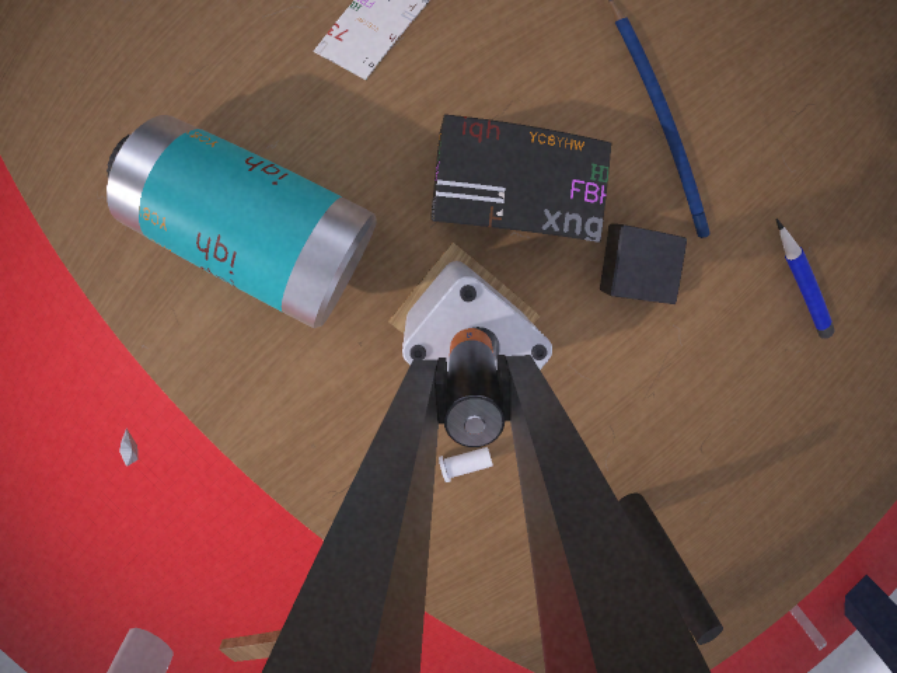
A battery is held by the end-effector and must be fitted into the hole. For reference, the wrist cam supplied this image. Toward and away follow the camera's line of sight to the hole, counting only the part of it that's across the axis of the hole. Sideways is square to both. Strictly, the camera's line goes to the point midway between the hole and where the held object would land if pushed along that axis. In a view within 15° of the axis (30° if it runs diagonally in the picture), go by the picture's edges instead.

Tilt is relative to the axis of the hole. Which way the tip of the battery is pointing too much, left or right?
It points too much to the right.
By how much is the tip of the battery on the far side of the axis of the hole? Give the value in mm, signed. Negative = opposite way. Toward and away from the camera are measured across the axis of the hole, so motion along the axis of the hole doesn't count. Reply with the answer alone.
-1.8
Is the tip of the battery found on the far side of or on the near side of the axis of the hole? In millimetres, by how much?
Near side, 1.8 mm
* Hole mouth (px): (477, 349)
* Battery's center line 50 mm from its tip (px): (474, 423)
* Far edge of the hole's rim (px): (485, 368)
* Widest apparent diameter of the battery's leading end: 42 px
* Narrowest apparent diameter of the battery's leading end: 39 px
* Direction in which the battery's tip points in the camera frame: [0.03, -0.33, 0.94]
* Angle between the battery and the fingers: 0 degrees
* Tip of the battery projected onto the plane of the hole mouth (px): (470, 346)
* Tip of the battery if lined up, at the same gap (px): (478, 350)
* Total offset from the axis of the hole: 2.6 mm
